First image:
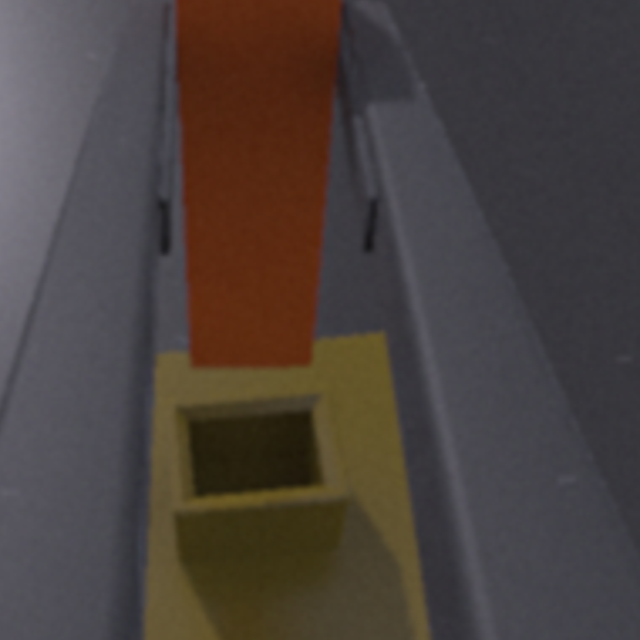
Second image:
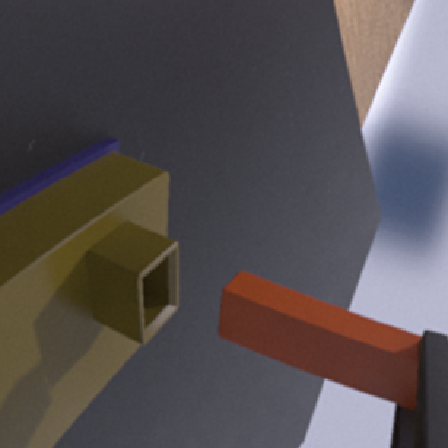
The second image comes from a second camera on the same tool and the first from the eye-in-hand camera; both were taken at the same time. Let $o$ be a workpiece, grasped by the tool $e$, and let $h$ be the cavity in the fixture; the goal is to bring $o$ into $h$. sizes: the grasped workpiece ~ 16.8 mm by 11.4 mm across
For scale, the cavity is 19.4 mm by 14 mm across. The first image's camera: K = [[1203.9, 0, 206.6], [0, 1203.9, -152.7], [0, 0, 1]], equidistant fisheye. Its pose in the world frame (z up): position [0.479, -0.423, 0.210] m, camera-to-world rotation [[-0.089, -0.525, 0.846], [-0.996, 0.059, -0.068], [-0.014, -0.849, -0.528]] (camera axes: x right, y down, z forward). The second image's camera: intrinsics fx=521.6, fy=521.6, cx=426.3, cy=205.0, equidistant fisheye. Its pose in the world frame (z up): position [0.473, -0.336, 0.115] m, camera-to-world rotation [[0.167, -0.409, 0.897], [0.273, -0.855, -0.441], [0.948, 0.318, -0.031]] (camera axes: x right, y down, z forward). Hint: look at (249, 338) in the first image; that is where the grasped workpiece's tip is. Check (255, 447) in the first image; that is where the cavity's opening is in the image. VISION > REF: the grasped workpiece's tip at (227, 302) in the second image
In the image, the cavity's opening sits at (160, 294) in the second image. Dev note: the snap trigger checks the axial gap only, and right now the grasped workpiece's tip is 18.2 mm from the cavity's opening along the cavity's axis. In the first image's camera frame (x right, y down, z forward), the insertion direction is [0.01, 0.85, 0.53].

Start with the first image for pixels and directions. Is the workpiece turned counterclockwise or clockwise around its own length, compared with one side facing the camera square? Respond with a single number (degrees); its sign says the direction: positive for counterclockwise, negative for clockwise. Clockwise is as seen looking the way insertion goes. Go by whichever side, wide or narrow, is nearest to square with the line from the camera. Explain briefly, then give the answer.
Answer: Across its tip, its midline runs from (195, 339) to (303, 337)
Square to the camera, that would run from (195, 337) to (304, 339)
So it's rolled about 2° counterclockwise
So: 2

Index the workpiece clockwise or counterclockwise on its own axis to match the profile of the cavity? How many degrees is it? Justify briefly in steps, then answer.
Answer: Across its tip, its midline runs from (195, 339) to (303, 337)
Matched to the cavity, that would run from (196, 343) to (303, 333)
So it's rolled about 5° clockwise
So: 5 degrees counterclockwise

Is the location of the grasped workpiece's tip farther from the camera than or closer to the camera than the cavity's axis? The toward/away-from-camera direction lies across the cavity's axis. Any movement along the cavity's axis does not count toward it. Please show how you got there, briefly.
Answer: The first image: tip at (249, 338), cavity at (255, 447)
The second image: tip at (227, 302), cavity at (160, 294)
Let g be the gap along the axis, d the offset away from the first image's camera, and s the offset to the right in the first image
s ≈ -1.2 mm
In the first image it looks 15.8 mm out along the axis: 0.49 g + 0.87 d + 0.01 s = 15.8
In the second image it looks 18.8 mm out along the axis: 0.9 g + 0.34 d + 0.27 s = 18.8
Solving: g = 18.3 mm, d = 7.9 mm
So: farther

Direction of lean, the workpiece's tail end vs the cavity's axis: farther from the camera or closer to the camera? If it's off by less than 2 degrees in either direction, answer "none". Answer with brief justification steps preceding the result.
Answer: Tip at (249, 338)
50 mm back along its center line: (254, 86)
If it were straight, that would be at (254, 86)
The difference has a component of 0.0 px farther from the camera
At about 6.02 px/mm, that's 0.0 / 6.02 = 0.0 mm
Its tail end leans asin(0.0 / 50) = 0° that way
So: none
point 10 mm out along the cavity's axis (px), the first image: (256, 414)
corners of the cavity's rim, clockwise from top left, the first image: (186, 414), (312, 403), (326, 480), (193, 493)
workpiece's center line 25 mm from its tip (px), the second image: (307, 334)
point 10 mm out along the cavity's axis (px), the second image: (189, 307)
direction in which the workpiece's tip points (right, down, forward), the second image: [-0.95, -0.32, 0.03]
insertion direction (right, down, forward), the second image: [-0.95, -0.32, 0.03]
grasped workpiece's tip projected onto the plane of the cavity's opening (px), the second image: (175, 279)
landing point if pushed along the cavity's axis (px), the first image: (248, 404)
